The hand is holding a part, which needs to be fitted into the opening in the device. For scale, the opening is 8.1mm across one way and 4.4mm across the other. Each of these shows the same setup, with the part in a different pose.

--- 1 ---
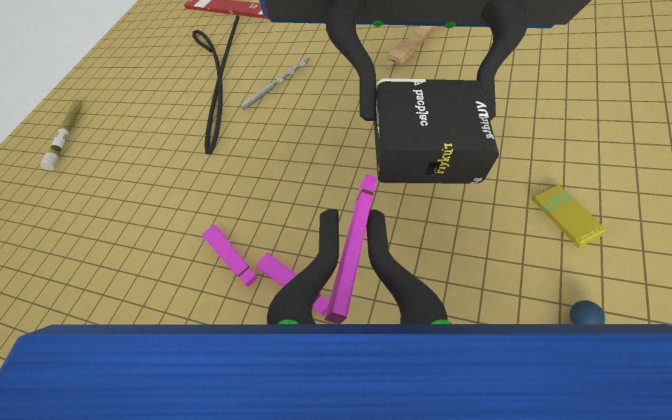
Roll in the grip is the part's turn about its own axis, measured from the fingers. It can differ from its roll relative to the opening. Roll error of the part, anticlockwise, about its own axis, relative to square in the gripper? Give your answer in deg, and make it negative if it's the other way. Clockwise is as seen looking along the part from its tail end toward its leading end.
-12

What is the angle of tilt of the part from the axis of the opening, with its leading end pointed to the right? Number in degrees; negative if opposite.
13

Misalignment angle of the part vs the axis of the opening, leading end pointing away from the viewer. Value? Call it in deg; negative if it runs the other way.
3

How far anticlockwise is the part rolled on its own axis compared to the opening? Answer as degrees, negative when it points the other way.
-12

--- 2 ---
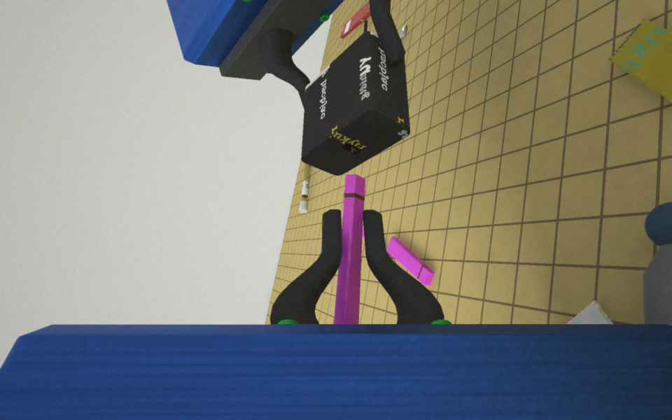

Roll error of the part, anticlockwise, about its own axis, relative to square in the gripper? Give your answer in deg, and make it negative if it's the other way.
31

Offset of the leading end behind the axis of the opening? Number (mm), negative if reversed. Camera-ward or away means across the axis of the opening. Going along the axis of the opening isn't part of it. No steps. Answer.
-1.5

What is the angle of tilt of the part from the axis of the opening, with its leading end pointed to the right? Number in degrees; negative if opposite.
4

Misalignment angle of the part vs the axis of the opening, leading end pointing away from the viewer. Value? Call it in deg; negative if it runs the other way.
-16

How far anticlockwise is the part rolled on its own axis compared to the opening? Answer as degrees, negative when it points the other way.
-22

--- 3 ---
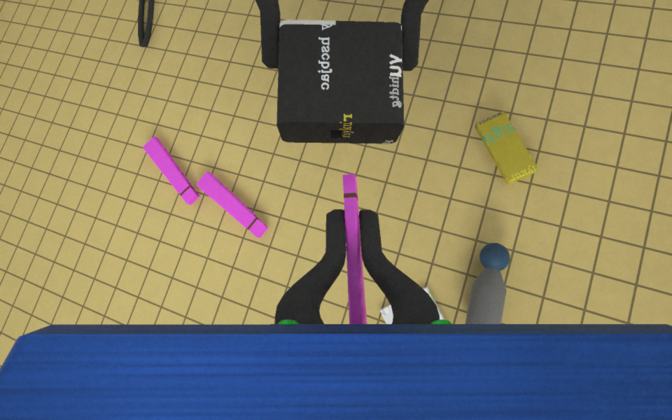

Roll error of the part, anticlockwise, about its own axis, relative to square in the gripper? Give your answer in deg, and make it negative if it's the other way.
10

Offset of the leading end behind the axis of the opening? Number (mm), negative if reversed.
6.4

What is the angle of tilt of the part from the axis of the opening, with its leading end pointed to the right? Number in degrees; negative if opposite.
-3

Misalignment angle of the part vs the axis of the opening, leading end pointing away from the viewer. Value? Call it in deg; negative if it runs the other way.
0

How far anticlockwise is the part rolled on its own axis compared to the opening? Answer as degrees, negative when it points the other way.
10

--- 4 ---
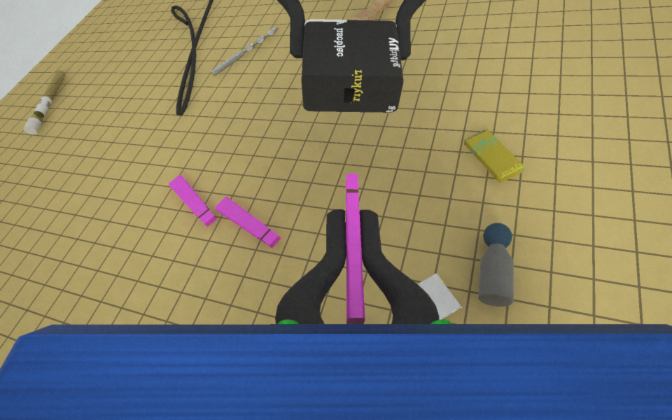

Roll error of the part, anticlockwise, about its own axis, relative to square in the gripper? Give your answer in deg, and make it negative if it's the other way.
0

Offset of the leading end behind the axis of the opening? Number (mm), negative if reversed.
0.0

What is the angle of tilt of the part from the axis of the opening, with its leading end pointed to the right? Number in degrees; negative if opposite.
0

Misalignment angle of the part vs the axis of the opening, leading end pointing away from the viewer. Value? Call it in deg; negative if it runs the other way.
0

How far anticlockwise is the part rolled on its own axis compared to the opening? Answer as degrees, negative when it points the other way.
0

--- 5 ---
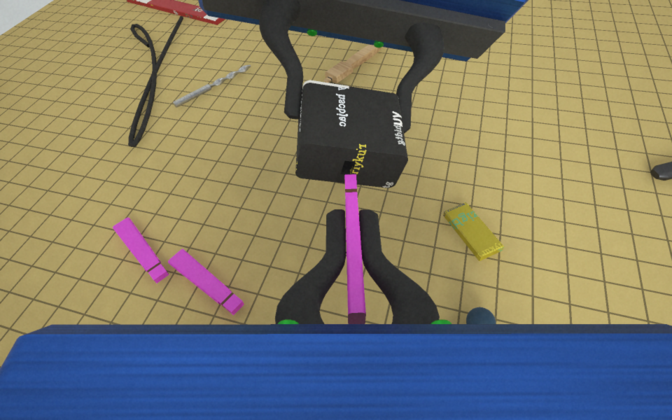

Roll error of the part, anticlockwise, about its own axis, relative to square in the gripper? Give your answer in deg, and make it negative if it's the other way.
3

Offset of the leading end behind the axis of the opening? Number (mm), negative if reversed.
-3.5

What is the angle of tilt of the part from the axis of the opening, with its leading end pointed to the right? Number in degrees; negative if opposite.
0

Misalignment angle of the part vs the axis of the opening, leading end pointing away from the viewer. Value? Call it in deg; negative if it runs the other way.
0

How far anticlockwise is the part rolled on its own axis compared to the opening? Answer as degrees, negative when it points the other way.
13

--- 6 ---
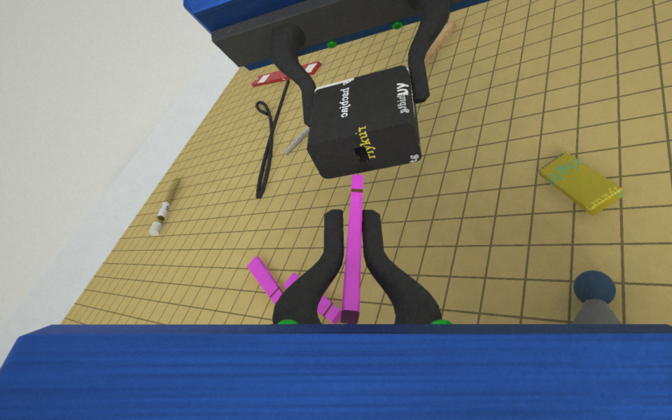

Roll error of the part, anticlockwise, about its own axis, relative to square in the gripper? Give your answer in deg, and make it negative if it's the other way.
0

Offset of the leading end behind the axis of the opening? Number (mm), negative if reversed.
1.6

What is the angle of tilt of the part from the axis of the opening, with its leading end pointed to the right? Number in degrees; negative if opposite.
1

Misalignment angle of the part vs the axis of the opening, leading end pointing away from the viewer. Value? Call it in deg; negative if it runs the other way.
-2

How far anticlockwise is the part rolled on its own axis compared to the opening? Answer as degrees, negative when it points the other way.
-20

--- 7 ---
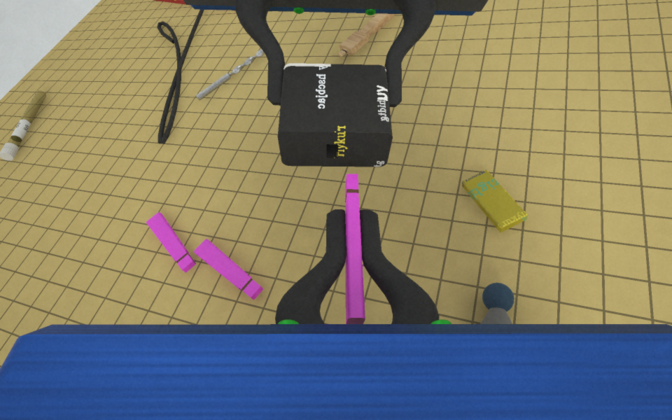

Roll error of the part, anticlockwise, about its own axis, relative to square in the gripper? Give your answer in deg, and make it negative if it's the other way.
-2

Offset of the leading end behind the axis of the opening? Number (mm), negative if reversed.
2.1

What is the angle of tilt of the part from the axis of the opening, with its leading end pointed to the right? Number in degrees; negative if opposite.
0

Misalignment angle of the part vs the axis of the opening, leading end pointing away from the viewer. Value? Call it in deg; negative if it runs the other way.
0

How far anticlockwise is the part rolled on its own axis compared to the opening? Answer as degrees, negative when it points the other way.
-2
